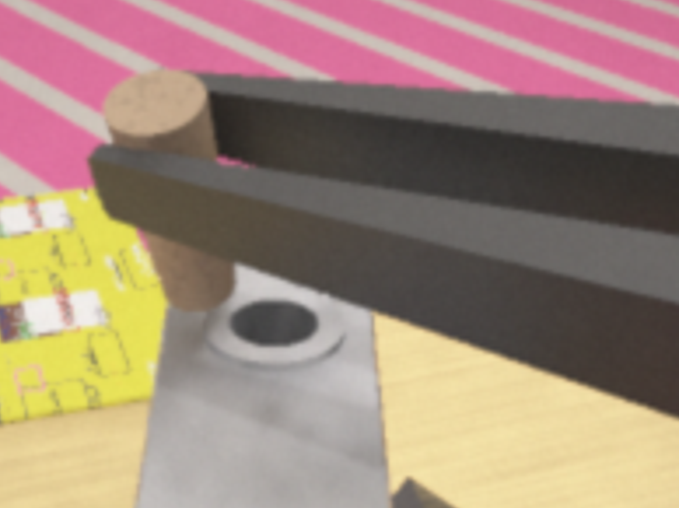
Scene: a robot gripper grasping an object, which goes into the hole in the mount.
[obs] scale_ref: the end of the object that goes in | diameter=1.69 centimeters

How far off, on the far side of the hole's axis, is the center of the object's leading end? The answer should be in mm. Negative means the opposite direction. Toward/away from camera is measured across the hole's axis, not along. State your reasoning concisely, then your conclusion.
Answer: Leading end at (200, 285), hole at (274, 322)
Gap along the axis ≈ 3.1 mm
Pushed straight in, it lands at (200, 298)
Its miss has a component of 24.8 px farther from the camera
Scale that way ≈ 2.64 px/mm
Offset = 24.8 / 2.64 = 9.4 mm
So: 9.4
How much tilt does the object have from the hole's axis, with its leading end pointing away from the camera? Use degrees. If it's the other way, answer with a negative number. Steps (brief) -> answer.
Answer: If it were straight, the object would be seen about 60° from end-on
It's seen about 47° from end-on
Its top leans 60 - 47 = 13° closer to the camera, so its leading end points farther from the camera
So: 13
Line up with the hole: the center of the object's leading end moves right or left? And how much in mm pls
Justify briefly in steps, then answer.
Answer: Leading end at (200, 285), hole at (274, 322)
Gap along the axis ≈ 3.1 mm
Pushed straight in, it lands at (200, 298)
Its miss has a component of 73.0 px left
Scale that way ≈ 5.01 px/mm
Offset = 73.0 / 5.01 = 14.6 mm
So: 14.6 mm right
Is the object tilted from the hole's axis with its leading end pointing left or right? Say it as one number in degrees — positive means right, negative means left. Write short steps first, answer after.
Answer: Leading end at (200, 285)
30 mm back along its center line: (169, 163)
If it were straight, that would be at (193, 141)
The difference has a component of 23.5 px left
At about 5.52 px/mm, that's 23.5 / 5.52 = 4.3 mm
Its top leans asin(4.3 / 30) = 8° that way, so its leading end points right
So: 8
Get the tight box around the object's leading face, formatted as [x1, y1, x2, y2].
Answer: [163, 258, 236, 312]
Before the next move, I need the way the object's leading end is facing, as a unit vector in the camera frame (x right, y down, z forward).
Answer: [0.12, 0.57, 0.81]
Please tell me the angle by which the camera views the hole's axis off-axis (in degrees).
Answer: 58
